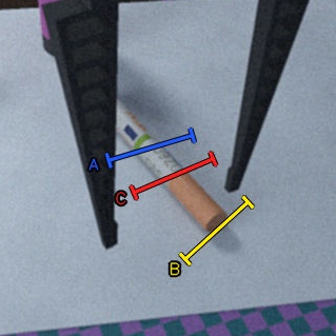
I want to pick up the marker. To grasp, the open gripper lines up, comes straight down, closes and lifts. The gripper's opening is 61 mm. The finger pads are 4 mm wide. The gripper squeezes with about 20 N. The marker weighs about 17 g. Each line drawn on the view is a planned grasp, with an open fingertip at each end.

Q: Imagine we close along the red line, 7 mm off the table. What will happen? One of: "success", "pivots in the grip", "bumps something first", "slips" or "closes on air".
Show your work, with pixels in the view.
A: Open fingertips: (133, 192) and (213, 158)
Way in: clear.
The fingers overlap it by 9 mm from their tips.
Width at the pads: 15 mm
Once gripped, the pads press on it head-on.
Weight: about 17 g
Center of mass: (152, 152), 24 mm horizontally from the middle of where it's gripped
The pads can hold that.
Answer: success
